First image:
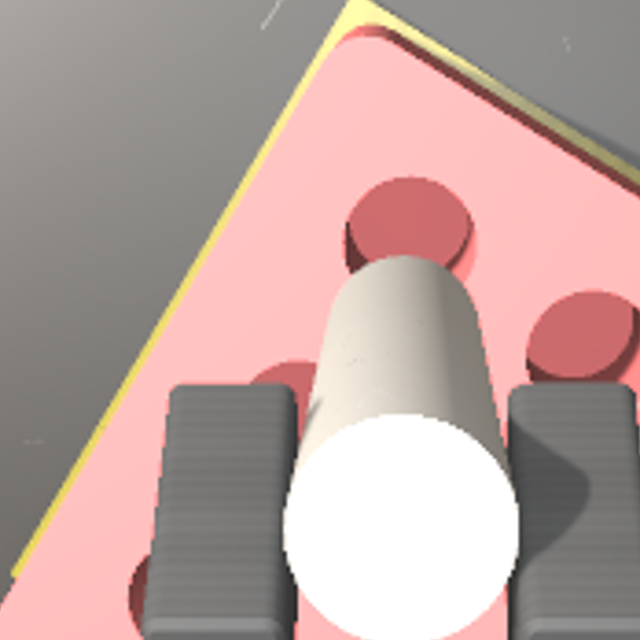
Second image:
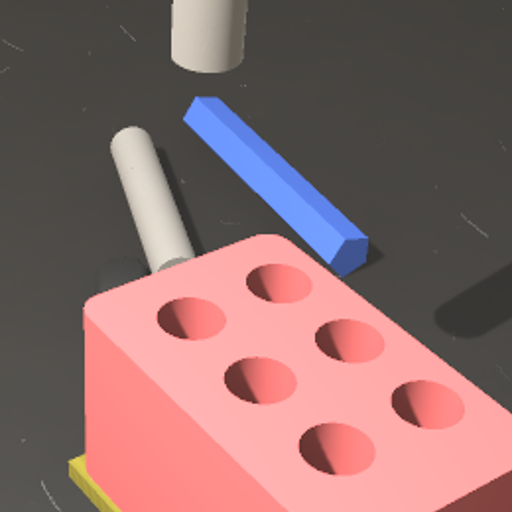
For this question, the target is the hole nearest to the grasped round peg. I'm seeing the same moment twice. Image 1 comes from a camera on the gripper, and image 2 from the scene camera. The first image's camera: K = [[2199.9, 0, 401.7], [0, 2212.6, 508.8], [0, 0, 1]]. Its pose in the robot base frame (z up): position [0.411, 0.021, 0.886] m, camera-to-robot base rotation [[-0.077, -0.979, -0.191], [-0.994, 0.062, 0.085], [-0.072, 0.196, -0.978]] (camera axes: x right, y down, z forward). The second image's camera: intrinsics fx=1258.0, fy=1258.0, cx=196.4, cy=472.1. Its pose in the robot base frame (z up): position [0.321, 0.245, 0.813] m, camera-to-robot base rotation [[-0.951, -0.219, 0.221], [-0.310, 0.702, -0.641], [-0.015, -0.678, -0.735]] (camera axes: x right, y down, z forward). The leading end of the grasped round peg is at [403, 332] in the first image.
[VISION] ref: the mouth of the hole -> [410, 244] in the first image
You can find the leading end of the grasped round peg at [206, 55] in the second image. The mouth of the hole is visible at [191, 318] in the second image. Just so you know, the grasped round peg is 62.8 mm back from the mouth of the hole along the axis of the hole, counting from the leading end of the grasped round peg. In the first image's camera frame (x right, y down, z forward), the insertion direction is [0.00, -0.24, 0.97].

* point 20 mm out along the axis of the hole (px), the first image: [410, 267]
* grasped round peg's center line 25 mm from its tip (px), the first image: [403, 385]
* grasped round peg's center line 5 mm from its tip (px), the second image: [208, 30]
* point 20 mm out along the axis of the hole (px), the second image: [196, 243]
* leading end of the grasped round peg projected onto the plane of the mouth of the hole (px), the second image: [190, 320]
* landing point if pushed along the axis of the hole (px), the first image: [403, 244]
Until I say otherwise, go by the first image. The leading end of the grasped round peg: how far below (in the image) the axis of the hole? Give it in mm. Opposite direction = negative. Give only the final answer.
0.0
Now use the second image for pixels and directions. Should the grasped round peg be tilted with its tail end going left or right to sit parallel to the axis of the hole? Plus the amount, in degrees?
0.1 degrees right
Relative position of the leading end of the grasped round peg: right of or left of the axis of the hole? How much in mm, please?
0.2 mm left
